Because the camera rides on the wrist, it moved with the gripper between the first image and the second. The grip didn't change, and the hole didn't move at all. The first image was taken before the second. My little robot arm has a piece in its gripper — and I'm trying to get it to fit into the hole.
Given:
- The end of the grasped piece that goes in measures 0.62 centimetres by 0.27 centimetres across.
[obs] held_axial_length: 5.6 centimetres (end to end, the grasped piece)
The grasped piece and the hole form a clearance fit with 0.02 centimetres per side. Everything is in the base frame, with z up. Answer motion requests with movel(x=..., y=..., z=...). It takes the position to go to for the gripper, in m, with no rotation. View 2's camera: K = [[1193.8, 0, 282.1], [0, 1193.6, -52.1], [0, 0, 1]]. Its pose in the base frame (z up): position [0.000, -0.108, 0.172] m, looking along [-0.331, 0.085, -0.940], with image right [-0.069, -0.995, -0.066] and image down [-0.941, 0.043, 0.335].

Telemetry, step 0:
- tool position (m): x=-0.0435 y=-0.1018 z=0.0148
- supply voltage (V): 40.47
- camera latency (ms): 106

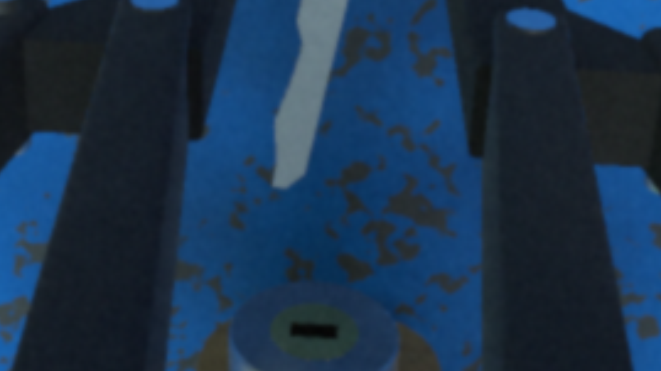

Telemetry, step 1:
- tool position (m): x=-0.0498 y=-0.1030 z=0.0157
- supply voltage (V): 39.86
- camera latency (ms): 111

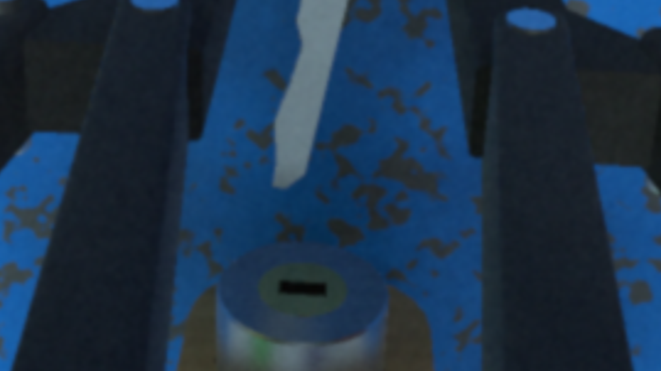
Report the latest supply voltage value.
39.86 V

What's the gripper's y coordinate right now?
-0.1030 m
